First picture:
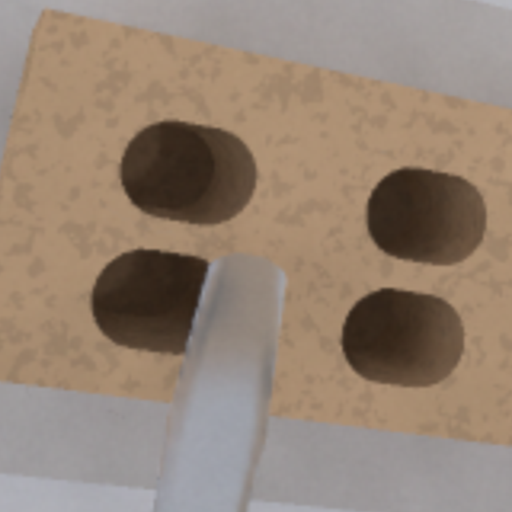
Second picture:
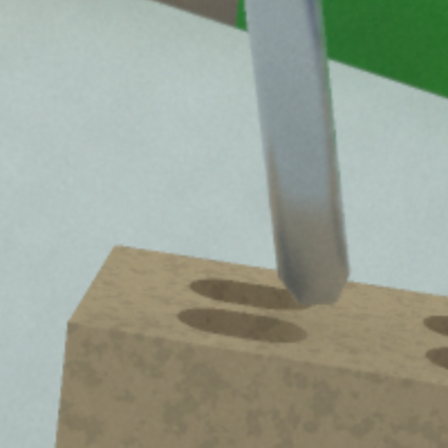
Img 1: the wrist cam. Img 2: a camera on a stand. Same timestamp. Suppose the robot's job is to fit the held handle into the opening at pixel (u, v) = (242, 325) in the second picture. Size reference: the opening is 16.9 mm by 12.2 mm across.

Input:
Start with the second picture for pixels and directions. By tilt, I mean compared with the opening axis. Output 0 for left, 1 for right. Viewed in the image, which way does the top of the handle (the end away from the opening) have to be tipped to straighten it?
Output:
1

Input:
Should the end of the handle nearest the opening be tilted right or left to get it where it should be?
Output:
left

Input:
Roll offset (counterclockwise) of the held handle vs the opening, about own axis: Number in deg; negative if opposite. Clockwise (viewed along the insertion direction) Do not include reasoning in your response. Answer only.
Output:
1

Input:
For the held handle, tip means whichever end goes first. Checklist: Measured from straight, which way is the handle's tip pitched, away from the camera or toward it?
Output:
The tip is pitched 18° away from the camera.

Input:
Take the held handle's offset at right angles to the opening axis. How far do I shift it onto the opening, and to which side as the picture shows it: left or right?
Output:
9.2 mm to the left

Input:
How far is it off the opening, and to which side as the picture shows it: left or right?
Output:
9.2 mm to the right

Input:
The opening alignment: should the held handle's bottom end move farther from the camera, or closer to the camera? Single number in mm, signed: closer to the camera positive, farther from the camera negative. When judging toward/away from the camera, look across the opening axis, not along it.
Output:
6.0
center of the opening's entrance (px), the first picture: (162, 301)
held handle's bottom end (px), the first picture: (249, 265)
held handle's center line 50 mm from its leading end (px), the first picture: (207, 475)
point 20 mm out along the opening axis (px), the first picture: (184, 323)
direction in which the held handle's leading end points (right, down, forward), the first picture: [-0.11, -0.21, 0.97]
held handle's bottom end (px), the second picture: (316, 299)
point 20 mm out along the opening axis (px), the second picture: (257, 173)
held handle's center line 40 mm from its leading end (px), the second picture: (285, 22)
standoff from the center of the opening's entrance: 3.3 mm
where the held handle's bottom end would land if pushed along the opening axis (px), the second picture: (314, 323)
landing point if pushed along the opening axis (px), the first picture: (244, 263)

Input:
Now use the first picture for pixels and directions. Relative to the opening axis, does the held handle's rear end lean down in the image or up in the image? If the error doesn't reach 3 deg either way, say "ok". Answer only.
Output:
down

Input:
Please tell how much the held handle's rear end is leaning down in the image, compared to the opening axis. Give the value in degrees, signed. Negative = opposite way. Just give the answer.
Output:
16

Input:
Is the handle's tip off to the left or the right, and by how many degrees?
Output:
The right, 14°

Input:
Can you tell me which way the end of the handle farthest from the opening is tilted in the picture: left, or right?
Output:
Left

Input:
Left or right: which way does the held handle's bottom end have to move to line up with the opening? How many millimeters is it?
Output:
left, 10.1 mm

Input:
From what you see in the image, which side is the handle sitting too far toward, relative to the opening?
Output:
The right
